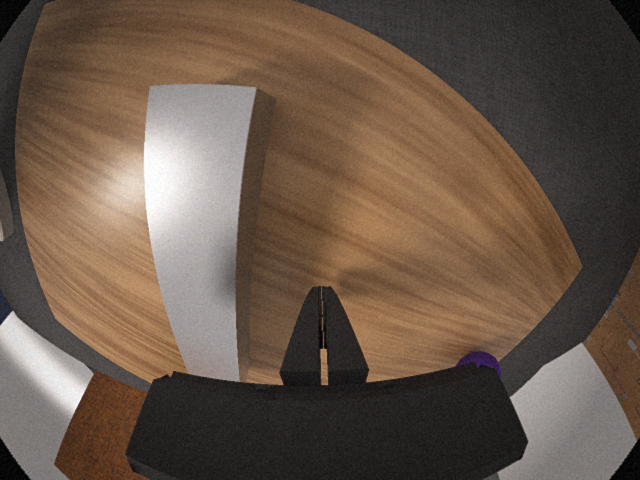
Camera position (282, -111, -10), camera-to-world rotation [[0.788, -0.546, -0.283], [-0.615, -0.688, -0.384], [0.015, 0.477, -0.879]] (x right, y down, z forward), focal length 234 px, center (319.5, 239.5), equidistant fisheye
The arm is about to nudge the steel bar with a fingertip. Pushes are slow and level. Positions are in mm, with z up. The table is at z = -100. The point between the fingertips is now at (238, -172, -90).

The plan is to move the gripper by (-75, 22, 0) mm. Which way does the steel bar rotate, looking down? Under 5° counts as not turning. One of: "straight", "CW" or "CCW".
CW

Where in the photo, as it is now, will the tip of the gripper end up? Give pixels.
(199, 330)

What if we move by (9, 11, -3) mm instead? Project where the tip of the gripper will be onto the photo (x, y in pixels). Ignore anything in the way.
(322, 270)

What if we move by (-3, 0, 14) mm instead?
(316, 323)
